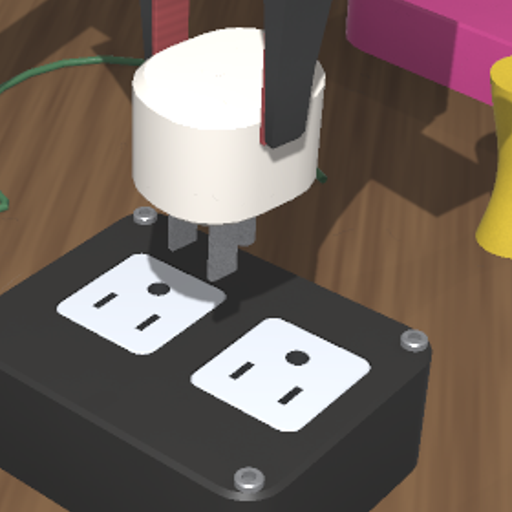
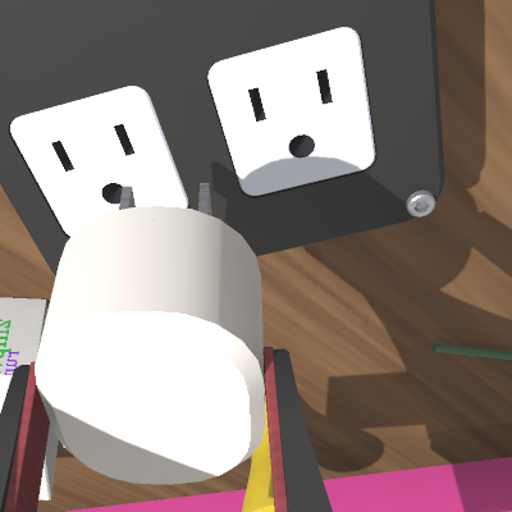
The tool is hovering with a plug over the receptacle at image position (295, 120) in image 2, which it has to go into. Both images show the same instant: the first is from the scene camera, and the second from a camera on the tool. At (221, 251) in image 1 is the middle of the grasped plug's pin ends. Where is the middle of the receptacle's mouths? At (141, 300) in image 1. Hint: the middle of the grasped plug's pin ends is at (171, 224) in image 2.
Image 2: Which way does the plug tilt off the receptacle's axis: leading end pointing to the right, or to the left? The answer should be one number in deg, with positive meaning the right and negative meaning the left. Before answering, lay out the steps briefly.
Leading end at (171, 224)
30 mm back along its center line: (159, 350)
If it were straight, that would be at (170, 352)
The difference has a component of 10.3 px to the left
At about 6.79 px/mm, that's 10.3 / 6.79 = 1.5 mm
Its back end leans asin(1.5 / 30) = 3° that way, so its leading end points to the right
So: +3
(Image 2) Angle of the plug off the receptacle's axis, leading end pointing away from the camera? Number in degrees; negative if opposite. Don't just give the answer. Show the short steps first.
If it were straight, the plug would be seen about 38° from end-on
It's seen about 37° from end-on
Its back end leans 38 - 37 = 1° nearer to the camera, so its leading end points further from the camera
So: +1
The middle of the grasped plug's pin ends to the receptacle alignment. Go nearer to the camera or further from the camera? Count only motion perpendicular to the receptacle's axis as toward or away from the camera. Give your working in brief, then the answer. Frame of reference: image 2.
Image 2: leading end at (171, 224), receptacle at (295, 120)
Image 1: leading end at (221, 251), receptacle at (141, 300)
Let g be the gap along the axis, d the offset away from image 2's camera, and s the offset to the right in image 2
s ≈ -23.9 mm
In image 2 it looks 12.1 mm out along the axis: 0.53 g + 0.84 d + 0.12 s = 12.1
In image 1 it looks 9.9 mm out along the axis: 0.81 g + 0.36 d + 0.47 s = 9.9
Solving: g = 25.3 mm, d = 1.9 mm
So: Nearer
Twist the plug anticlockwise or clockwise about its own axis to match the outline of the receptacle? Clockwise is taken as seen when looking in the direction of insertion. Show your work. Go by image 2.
Across its leading end, its midline runs from (130, 225) to (212, 222)
Matched to the receptacle, that would run from (132, 232) to (211, 215)
So it's rolled about 12° clockwise
So: Anticlockwise
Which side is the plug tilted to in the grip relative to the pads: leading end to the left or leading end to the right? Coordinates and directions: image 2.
Right
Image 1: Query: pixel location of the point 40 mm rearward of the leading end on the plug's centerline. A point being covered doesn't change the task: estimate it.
(229, 81)
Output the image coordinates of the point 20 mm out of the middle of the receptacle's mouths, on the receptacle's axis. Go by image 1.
(140, 226)
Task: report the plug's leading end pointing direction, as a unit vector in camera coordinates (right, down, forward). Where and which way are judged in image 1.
[0.01, 0.76, 0.66]
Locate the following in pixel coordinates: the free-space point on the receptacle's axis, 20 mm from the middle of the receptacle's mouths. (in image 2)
(307, 183)
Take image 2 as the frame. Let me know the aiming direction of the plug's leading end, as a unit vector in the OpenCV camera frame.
[0.01, -0.75, 0.66]
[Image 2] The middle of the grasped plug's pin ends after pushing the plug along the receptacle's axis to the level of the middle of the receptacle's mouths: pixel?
(172, 142)
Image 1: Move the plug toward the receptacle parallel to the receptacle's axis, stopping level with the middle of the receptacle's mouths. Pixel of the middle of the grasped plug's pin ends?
(219, 347)
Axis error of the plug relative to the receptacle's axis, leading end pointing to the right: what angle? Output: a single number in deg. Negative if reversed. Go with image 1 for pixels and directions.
-1
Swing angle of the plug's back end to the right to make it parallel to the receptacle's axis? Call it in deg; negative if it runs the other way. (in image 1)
-1
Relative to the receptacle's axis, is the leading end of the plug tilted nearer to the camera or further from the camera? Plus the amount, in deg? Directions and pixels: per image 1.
Further, 3°
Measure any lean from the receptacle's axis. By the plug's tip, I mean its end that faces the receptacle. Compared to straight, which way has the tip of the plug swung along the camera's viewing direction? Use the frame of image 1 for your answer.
Away from the camera
